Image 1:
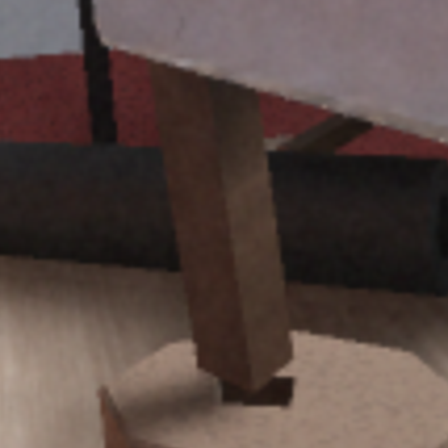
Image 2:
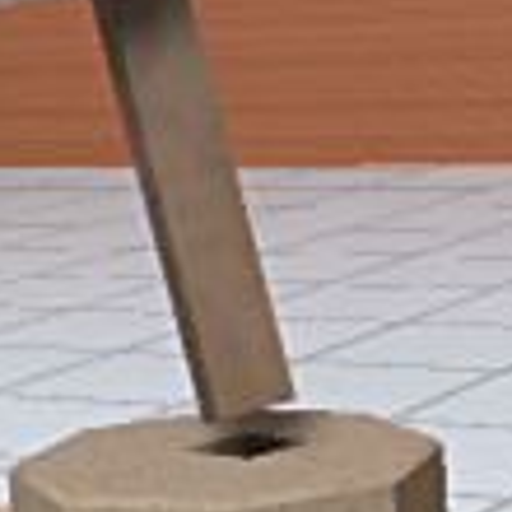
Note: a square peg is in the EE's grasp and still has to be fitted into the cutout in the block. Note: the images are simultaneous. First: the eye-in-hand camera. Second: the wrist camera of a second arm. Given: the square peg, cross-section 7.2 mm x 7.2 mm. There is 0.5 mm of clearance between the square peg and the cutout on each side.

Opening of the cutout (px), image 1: (253, 390)
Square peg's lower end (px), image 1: (245, 364)
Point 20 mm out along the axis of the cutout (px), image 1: (237, 209)
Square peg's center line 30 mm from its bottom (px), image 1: (209, 120)
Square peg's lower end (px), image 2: (249, 413)
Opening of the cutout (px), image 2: (247, 445)
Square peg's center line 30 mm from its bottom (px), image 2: (163, 87)
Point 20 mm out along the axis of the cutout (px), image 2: (232, 221)
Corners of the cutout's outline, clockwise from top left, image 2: (182, 450), (245, 432), (311, 441), (249, 460)
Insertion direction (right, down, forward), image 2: [0.07, 0.99, 0.14]
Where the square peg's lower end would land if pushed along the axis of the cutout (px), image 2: (251, 444)
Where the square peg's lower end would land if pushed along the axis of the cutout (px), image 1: (248, 389)

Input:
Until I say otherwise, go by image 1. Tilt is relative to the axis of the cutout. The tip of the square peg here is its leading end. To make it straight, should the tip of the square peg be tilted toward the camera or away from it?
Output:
The tip should be tilted 16° toward the camera.

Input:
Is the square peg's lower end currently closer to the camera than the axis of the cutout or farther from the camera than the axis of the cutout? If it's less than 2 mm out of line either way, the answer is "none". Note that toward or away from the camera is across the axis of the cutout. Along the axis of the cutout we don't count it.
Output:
none

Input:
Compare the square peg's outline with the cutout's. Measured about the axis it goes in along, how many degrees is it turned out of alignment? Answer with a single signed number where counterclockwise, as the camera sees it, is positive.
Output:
-31 degrees

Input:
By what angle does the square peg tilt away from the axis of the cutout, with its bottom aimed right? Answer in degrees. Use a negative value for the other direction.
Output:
+2

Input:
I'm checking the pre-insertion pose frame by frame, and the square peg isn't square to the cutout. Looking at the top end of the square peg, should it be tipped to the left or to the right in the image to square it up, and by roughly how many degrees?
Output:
To the right, about 2°
